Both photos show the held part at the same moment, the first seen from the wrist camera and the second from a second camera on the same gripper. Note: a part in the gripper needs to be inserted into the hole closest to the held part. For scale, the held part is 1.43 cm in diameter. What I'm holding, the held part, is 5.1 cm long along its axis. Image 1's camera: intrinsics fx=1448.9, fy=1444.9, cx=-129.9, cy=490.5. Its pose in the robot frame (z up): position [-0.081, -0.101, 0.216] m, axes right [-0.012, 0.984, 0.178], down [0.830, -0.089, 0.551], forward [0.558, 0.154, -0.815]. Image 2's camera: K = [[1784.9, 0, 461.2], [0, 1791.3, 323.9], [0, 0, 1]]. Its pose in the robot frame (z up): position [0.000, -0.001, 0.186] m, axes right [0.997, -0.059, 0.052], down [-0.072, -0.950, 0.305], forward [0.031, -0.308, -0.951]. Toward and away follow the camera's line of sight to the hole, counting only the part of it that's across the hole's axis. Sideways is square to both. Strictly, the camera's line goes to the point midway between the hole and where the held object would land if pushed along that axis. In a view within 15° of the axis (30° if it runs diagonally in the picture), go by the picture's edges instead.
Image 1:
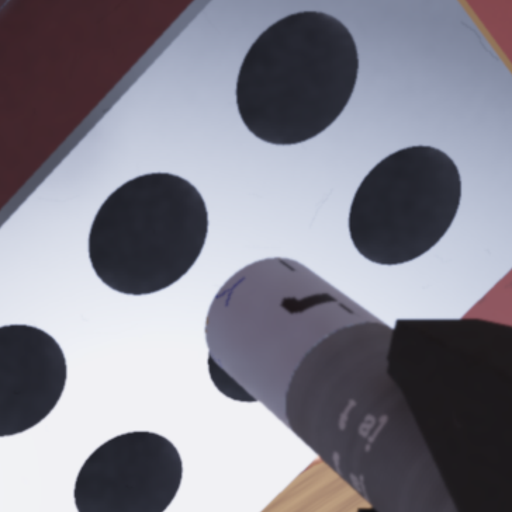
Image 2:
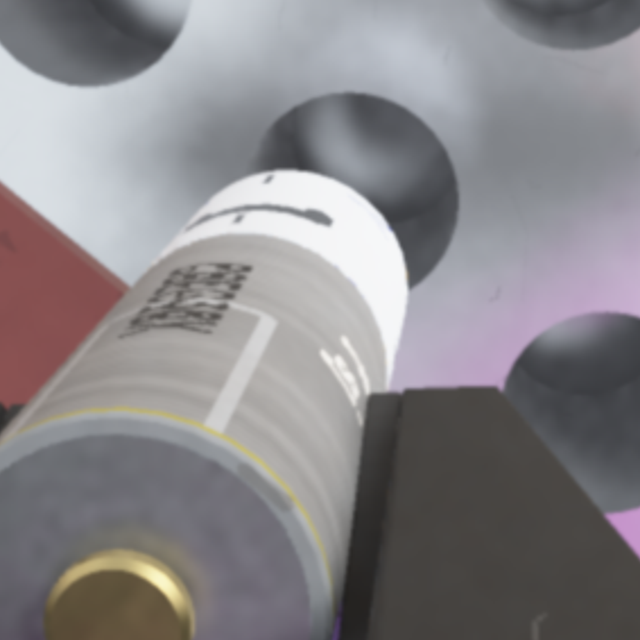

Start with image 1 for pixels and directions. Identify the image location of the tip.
(261, 315)
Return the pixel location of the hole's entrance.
(148, 235)
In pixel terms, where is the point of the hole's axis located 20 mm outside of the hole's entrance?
(216, 291)
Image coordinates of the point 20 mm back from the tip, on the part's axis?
(354, 391)
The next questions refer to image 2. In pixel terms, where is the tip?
(290, 285)
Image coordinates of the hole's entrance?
(350, 200)
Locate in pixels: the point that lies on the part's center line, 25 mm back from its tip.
(230, 403)
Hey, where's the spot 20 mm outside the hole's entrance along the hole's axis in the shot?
(326, 254)
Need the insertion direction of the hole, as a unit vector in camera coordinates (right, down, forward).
[0.02, -0.24, 0.97]
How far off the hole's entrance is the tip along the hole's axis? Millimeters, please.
30.4 mm
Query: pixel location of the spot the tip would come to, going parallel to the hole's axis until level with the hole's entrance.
(335, 198)
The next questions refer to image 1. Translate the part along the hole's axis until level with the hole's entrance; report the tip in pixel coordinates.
(151, 226)
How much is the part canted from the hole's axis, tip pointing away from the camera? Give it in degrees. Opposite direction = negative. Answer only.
0
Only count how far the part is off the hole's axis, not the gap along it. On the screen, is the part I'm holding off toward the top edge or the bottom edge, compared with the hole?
top
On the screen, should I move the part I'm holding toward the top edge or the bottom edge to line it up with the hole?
bottom
